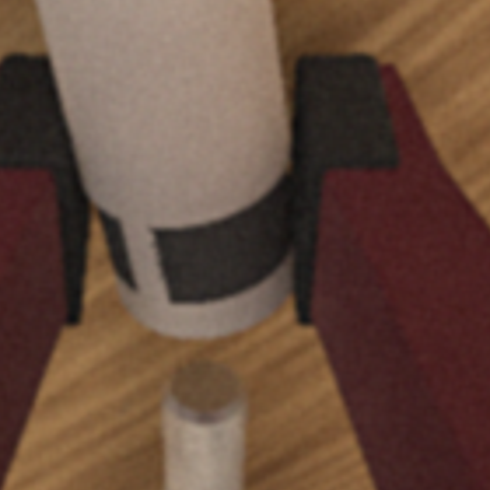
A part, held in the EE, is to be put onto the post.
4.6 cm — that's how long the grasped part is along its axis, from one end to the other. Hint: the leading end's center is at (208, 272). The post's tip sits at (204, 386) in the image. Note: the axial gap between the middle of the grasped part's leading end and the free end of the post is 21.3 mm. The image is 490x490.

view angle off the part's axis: 46°

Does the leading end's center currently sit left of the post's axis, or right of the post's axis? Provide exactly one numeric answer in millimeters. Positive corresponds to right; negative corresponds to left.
0.3

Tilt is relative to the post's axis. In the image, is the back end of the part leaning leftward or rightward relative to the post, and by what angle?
Leftward, 8°

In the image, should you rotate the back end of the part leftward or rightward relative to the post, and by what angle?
Rightward, 8°

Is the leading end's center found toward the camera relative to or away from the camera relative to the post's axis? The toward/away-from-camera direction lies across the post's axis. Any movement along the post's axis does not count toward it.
toward

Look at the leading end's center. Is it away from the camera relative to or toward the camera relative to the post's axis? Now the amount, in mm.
2.3 mm toward
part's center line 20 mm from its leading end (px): (178, 122)
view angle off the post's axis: 40°
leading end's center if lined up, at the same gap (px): (205, 257)
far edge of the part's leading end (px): (209, 213)
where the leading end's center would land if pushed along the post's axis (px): (207, 401)
